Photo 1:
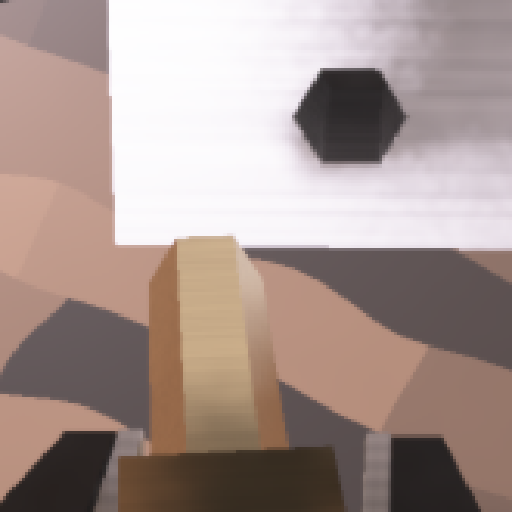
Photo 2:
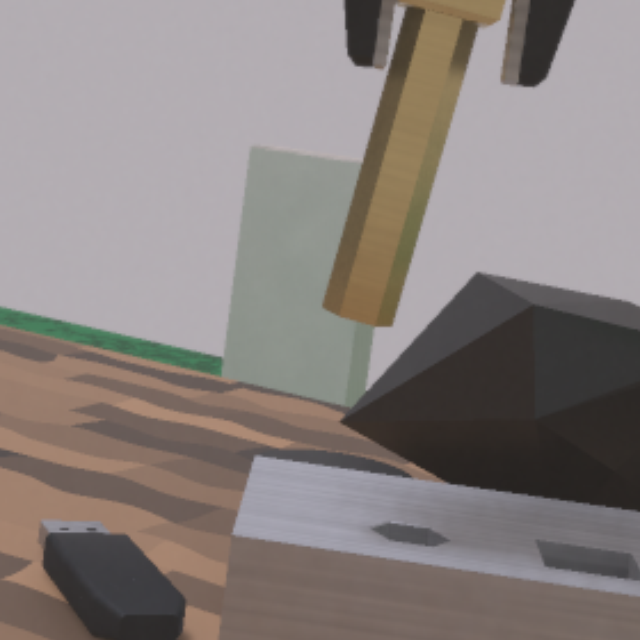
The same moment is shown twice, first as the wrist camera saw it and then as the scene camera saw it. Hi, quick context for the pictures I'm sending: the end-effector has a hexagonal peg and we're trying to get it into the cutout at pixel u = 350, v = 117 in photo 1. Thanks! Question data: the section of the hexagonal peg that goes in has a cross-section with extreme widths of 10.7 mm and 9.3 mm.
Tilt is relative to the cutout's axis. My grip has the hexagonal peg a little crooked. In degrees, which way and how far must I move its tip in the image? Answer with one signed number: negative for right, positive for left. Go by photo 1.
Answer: -8°

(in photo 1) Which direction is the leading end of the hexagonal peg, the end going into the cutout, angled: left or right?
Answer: left

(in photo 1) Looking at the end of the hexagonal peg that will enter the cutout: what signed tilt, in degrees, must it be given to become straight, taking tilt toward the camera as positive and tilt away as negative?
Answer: 2°

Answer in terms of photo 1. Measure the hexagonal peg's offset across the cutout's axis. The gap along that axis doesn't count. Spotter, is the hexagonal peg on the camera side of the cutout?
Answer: No

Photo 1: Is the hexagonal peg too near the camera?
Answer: No

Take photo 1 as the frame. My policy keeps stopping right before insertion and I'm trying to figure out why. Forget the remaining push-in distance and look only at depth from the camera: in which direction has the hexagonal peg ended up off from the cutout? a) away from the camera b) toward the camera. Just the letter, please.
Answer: a

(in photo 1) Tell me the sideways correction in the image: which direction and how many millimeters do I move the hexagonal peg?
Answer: Right, 12 mm

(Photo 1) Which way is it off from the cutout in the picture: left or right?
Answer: Left
